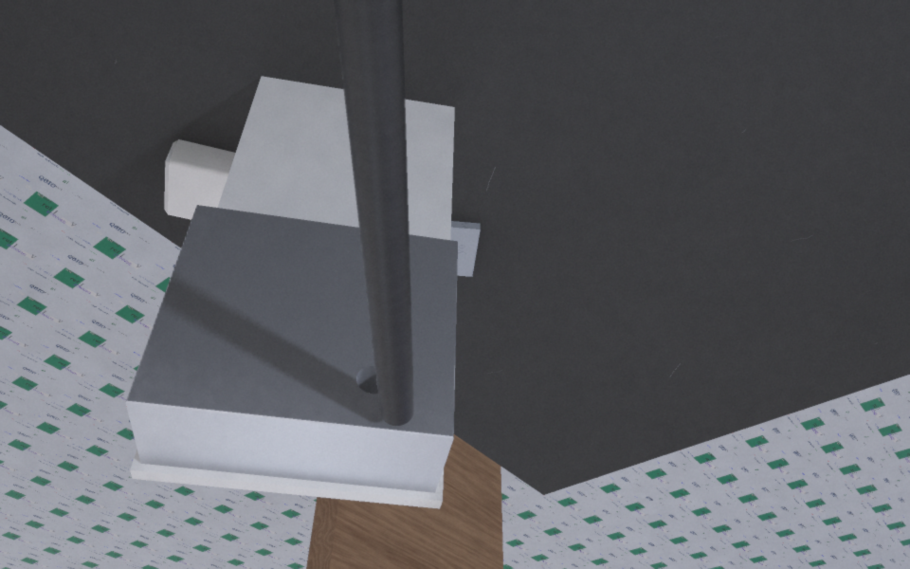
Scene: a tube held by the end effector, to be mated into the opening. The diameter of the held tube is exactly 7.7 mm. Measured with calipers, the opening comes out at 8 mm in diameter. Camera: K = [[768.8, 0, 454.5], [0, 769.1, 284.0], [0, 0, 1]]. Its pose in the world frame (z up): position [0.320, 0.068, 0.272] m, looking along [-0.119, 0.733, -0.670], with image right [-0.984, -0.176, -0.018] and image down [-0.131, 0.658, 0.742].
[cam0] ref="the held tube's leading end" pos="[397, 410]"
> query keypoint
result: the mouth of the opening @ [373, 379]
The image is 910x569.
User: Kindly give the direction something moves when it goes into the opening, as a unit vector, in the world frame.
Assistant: [0.00, 1.00, 0.00]
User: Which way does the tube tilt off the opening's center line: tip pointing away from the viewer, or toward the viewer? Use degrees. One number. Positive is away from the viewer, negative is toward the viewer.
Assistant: 8
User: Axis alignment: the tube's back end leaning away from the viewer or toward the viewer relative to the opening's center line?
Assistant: Toward
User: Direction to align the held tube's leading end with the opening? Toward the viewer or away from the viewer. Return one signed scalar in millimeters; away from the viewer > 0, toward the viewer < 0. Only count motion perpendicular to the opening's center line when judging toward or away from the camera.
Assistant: 10.4
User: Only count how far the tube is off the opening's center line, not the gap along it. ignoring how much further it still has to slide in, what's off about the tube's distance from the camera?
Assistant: it's too close
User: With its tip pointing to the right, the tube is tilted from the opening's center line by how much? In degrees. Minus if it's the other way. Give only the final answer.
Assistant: 8
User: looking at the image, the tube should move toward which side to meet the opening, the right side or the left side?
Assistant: the left side
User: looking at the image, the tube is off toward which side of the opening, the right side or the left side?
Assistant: the right side
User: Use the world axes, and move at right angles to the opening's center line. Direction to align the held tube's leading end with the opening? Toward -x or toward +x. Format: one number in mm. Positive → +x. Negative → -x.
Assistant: 5.9
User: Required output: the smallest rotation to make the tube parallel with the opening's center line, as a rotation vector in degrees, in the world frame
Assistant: [7, 0, -8]
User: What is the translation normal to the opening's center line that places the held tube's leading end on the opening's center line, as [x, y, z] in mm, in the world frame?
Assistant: [5.9, 0.0, -10.9]
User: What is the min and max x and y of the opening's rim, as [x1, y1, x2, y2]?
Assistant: [356, 365, 390, 393]
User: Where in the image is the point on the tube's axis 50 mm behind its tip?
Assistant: [388, 282]
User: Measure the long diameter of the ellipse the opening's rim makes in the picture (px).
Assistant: 34 px
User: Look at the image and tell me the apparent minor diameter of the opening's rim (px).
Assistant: 28 px
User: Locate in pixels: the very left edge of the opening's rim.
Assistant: [356, 376]
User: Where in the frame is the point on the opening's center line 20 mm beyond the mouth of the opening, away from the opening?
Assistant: [382, 327]
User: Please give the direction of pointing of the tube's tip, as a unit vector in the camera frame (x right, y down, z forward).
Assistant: [-0.03, 0.57, 0.82]
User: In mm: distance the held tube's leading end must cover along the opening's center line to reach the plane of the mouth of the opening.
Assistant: 5.0 mm
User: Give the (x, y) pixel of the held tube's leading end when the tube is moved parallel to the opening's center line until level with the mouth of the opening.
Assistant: [394, 421]
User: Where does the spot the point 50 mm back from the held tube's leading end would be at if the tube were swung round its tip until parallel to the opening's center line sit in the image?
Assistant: [431, 258]
